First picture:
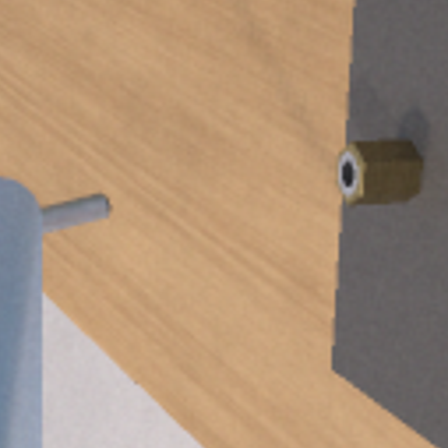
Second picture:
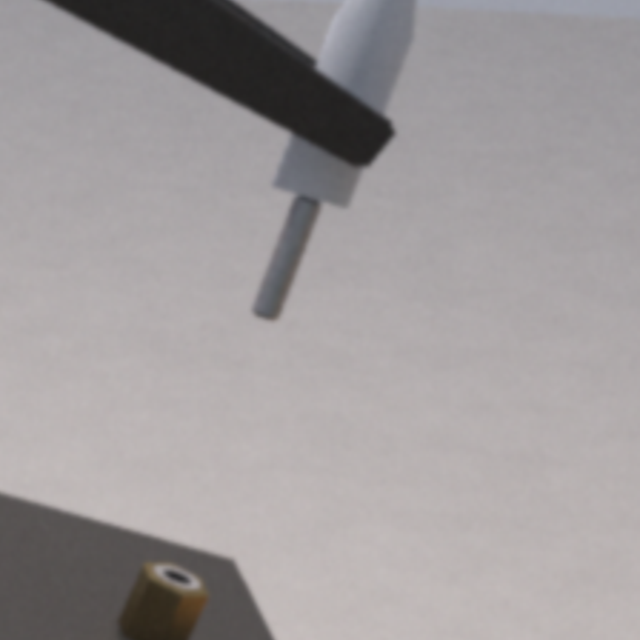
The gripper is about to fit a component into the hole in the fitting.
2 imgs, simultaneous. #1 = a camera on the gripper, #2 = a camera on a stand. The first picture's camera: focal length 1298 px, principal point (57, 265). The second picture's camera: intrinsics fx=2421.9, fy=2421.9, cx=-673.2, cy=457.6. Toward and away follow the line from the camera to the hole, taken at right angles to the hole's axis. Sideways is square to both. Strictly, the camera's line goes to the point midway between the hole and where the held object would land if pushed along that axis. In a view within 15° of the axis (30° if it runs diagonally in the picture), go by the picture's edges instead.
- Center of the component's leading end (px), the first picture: (107, 204)
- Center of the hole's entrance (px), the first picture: (348, 173)
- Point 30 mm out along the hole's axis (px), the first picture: (171, 181)
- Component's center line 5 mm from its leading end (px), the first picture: (76, 212)
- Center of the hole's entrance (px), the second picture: (177, 577)
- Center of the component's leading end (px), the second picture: (263, 318)
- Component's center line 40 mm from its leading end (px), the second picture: (366, 46)
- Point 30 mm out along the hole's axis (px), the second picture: (258, 399)
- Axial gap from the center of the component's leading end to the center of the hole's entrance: 41.2 mm
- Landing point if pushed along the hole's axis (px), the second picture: (152, 564)
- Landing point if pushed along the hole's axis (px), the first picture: (357, 191)
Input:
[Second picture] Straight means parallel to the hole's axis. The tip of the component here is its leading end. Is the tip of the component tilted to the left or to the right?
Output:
The tip is tilted to the right.
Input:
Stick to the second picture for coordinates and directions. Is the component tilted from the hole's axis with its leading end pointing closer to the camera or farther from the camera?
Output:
Closer
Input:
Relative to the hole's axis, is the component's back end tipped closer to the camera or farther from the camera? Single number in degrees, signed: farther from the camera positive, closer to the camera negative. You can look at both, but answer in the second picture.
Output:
+11
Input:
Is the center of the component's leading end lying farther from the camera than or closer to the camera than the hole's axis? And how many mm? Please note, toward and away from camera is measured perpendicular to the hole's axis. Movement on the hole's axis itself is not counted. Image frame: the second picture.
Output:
Farther, 1.0 mm
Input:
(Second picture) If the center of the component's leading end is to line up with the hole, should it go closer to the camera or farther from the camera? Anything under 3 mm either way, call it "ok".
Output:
ok
